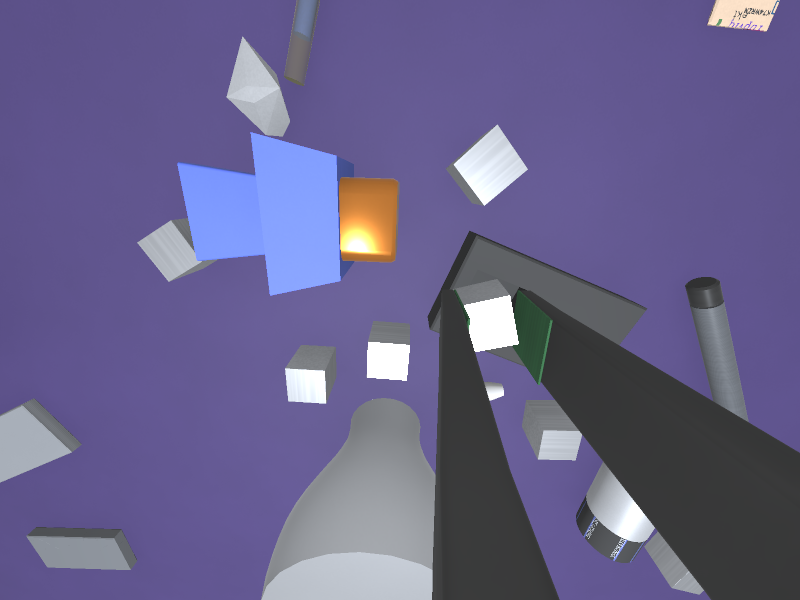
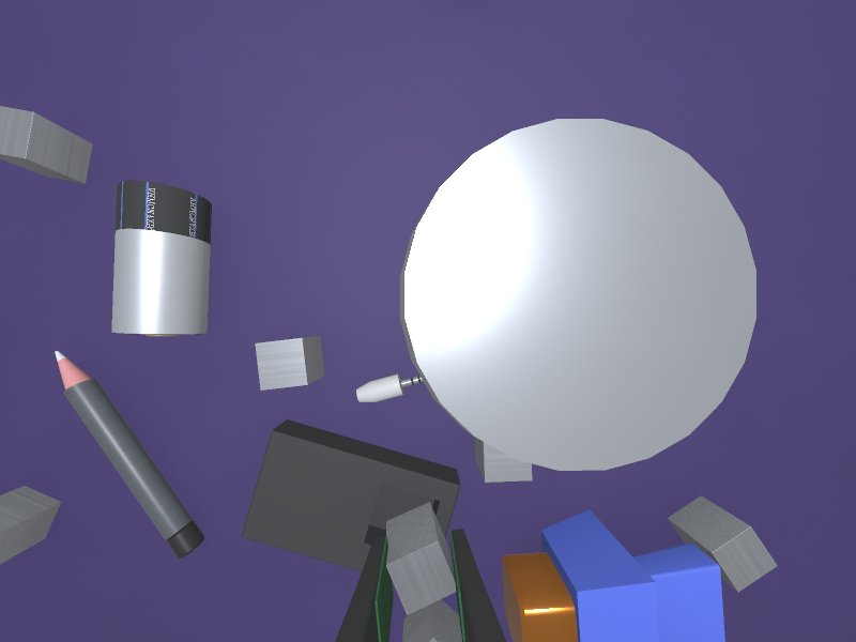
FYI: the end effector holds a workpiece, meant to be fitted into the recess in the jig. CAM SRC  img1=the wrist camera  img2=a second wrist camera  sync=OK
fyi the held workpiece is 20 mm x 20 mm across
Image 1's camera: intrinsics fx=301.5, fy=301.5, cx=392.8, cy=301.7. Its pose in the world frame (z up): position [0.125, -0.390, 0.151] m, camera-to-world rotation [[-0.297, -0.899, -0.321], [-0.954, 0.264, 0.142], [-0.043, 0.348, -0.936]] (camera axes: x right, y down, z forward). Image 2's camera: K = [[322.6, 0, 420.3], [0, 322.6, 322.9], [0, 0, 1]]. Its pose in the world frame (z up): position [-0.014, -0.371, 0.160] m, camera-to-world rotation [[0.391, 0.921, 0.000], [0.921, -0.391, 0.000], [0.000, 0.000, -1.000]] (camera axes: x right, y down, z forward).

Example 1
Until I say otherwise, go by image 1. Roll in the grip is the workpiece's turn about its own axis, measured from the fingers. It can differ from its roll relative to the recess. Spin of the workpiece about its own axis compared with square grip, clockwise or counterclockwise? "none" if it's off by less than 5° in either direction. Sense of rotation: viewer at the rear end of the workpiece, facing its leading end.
Counterclockwise
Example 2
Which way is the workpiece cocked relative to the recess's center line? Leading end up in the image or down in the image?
Down
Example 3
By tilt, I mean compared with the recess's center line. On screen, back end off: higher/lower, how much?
Higher, 2°
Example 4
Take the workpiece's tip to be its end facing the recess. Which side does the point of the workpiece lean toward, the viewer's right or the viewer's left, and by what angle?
The viewer's right, 5°
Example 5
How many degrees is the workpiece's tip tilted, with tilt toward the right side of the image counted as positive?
5°
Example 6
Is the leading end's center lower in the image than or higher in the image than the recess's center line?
Higher
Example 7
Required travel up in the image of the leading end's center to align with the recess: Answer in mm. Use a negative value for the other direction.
-2
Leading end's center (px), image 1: x=478, y=304
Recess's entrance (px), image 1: x=490, y=306
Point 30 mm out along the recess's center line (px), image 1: x=510, y=335
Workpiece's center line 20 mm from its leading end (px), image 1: x=485, y=321
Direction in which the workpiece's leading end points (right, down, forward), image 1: [0.13, -0.31, 0.94]
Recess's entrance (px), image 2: x=401, y=522
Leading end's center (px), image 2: x=417, y=532
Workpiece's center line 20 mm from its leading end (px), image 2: x=421, y=568
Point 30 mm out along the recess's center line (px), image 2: x=396, y=574
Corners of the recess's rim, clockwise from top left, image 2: x=380, y=483, x=440, y=501, x=422, y=560, x=363, y=543
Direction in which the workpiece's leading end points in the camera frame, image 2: [-0.09, -0.03, 1.00]
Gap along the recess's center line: 4 mm
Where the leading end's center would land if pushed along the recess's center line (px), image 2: x=417, y=525
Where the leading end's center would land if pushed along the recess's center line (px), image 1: x=476, y=301
